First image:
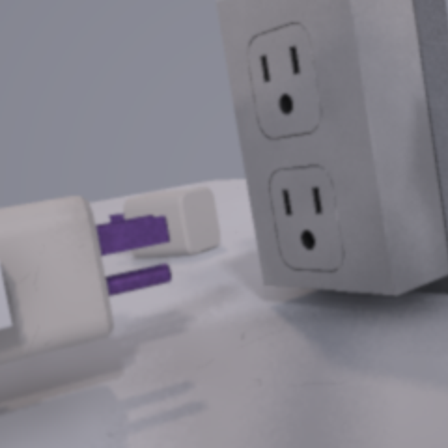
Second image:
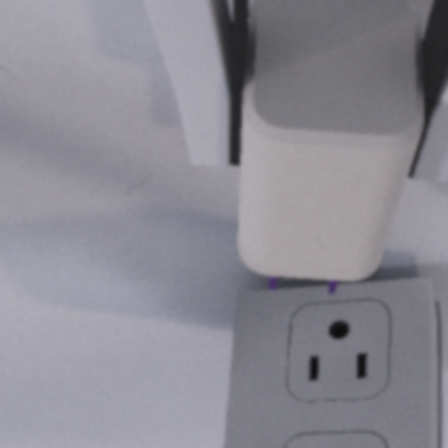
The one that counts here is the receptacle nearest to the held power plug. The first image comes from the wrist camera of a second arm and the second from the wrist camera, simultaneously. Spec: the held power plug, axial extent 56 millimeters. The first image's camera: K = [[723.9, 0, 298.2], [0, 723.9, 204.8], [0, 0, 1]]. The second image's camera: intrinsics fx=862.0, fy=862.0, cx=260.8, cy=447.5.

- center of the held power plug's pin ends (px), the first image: (165, 248)
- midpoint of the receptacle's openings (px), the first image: (304, 219)
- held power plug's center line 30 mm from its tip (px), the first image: (34, 276)
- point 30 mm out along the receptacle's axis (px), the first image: (218, 242)
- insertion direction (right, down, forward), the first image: [0.74, -0.18, 0.65]
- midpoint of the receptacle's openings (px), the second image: (338, 349)
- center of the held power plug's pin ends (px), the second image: (302, 259)
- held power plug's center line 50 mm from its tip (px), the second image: (330, 87)
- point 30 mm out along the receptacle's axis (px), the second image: (316, 289)
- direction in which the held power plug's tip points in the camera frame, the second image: [-0.05, 0.35, 0.93]
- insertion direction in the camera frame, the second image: [0.25, 0.36, 0.90]
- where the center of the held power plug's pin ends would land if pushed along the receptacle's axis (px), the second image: (338, 356)
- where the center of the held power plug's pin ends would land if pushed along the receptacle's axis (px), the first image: (303, 212)

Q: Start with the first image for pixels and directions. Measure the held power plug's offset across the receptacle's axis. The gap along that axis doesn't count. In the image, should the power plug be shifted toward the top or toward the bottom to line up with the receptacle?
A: Toward the bottom

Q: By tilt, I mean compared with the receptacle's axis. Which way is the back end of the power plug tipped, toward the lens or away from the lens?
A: Away from the lens

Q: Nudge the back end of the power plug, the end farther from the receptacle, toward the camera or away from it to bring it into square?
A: Toward the camera

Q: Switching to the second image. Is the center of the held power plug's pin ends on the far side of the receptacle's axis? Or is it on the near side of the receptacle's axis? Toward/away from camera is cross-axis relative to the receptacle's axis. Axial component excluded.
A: near side
